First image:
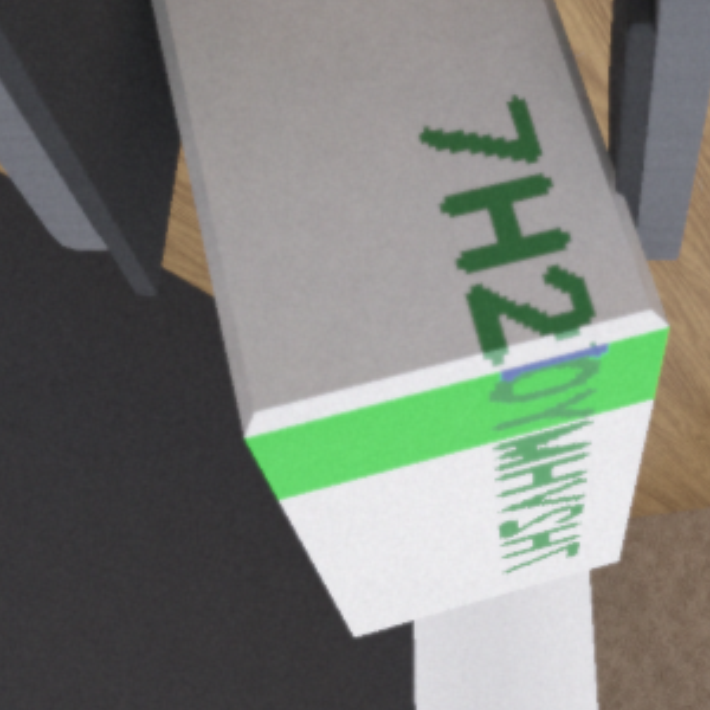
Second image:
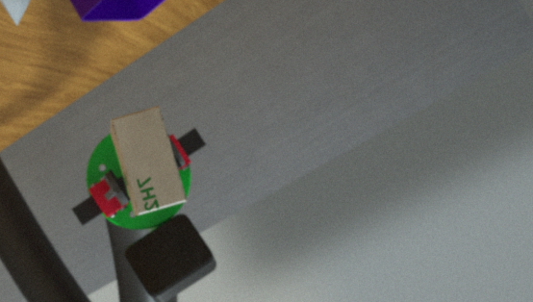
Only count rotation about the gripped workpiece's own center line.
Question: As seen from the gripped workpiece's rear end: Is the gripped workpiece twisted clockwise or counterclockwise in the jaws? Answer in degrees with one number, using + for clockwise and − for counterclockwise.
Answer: -17.3
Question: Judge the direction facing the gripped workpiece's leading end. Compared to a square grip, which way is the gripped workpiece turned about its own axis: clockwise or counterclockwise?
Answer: Clockwise
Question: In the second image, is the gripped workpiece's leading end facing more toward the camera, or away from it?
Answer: Toward
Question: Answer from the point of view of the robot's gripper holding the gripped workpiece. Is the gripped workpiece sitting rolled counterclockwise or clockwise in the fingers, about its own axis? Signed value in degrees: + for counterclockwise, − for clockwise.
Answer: +17.3
